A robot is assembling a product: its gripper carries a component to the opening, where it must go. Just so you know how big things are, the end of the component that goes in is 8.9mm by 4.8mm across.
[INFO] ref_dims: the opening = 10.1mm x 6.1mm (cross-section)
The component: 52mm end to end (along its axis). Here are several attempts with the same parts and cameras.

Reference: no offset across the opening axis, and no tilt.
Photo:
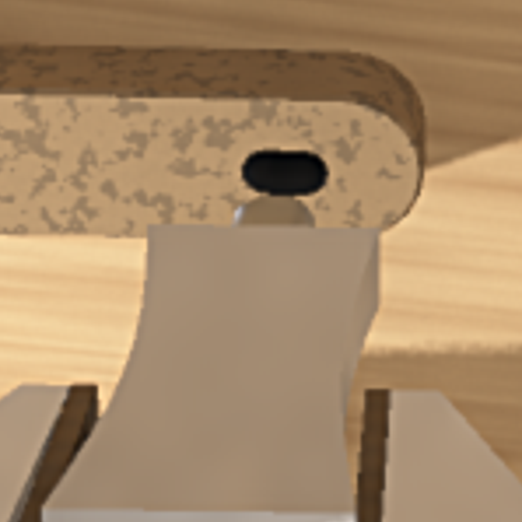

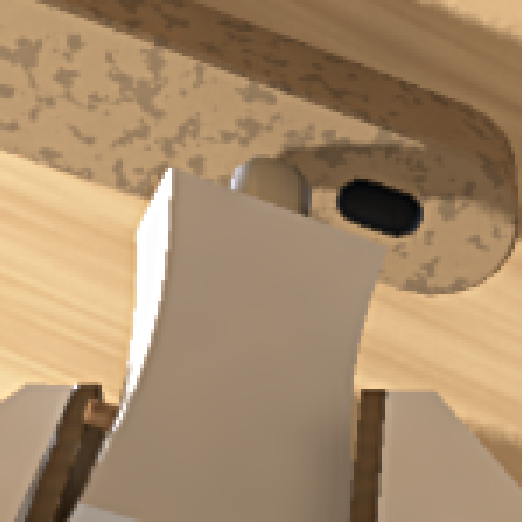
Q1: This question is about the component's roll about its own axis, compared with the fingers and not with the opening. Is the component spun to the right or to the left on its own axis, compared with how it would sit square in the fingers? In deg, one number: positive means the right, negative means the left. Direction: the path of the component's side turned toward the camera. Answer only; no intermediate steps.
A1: +25
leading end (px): (274, 171)

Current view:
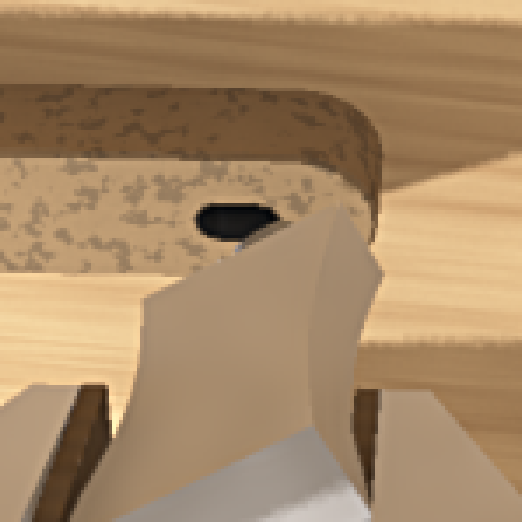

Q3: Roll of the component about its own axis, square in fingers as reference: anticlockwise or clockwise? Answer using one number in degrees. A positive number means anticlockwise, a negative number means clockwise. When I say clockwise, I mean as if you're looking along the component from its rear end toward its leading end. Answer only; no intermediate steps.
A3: +29
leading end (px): (273, 239)

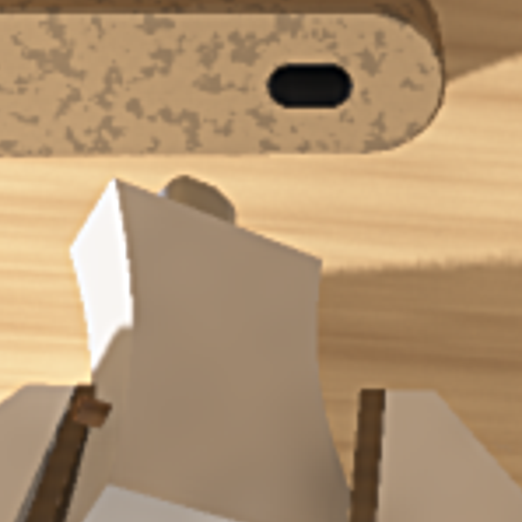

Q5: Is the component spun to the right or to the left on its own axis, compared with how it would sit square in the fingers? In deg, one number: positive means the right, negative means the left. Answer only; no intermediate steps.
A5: +32
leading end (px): (195, 192)
